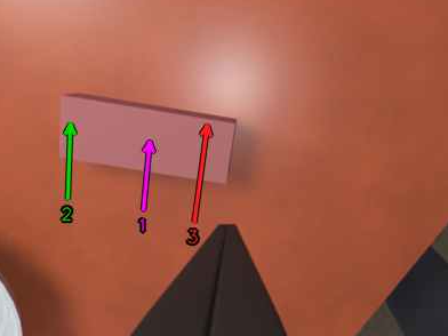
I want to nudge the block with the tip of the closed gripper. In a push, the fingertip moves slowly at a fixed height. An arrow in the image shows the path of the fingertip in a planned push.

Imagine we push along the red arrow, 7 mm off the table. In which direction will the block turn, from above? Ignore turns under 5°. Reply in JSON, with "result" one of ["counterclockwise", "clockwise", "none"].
{"result": "counterclockwise"}
